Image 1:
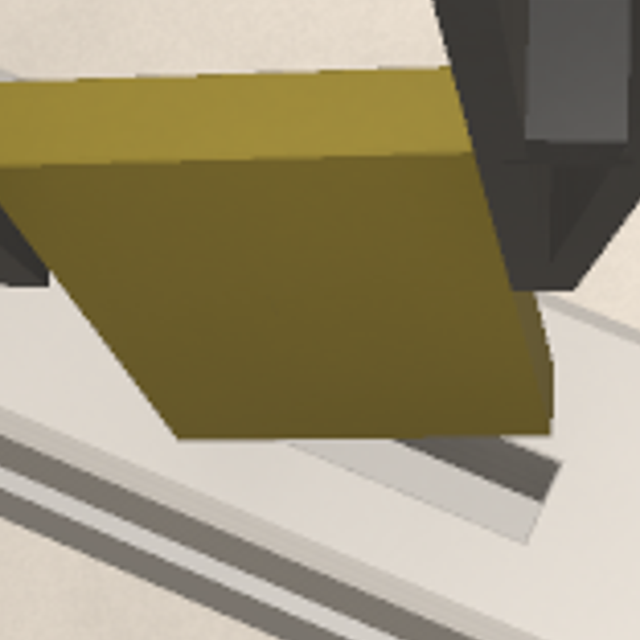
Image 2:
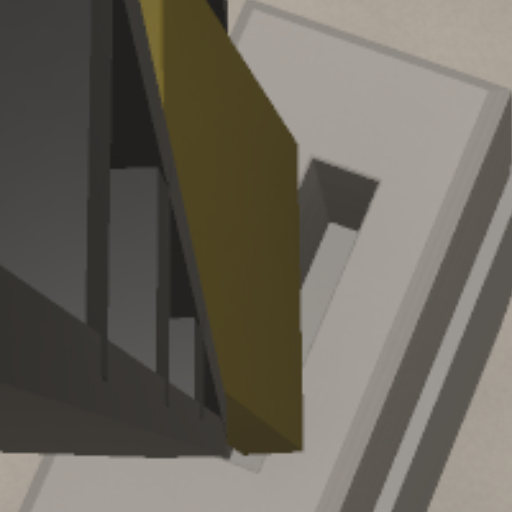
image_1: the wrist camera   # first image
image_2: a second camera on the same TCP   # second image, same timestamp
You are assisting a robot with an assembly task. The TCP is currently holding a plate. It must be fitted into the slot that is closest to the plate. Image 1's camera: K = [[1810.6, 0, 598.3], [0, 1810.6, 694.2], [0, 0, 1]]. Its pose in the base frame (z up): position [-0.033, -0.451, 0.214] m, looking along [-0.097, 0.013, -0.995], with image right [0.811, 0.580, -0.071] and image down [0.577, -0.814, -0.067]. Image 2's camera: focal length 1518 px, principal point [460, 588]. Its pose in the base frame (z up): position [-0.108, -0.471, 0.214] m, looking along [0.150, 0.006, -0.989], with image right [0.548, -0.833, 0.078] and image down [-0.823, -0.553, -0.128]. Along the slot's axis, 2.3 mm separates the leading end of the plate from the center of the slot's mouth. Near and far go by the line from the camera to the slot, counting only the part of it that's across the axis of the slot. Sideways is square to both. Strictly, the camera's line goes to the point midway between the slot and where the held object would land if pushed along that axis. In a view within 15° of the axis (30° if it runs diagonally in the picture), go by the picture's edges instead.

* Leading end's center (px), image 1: [366, 406]
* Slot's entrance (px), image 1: [365, 427]
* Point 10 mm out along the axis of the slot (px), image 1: [344, 384]
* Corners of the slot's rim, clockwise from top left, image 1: [211, 316], [560, 462], [524, 541], [173, 392]
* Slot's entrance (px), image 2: [285, 311]
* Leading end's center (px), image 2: [271, 298]
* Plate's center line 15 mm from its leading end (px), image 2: [223, 247]
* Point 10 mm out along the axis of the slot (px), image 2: [269, 271]
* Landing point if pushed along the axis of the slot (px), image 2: [275, 307]
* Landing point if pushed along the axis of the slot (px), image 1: [370, 415]
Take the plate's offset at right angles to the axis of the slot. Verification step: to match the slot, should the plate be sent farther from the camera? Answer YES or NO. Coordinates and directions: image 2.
NO
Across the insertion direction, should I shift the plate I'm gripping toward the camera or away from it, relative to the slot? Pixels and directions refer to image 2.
I should shift it toward the camera.
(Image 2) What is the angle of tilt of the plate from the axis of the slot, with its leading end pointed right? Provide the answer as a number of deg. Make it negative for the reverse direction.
8
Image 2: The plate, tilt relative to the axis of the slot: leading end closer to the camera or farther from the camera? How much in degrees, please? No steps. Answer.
1° farther
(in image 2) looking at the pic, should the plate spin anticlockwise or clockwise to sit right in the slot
clockwise
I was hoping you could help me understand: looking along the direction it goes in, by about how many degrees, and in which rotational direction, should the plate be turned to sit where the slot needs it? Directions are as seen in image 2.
23° clockwise
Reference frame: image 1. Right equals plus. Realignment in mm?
-0.8 mm
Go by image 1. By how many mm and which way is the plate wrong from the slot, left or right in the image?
0.8 mm right
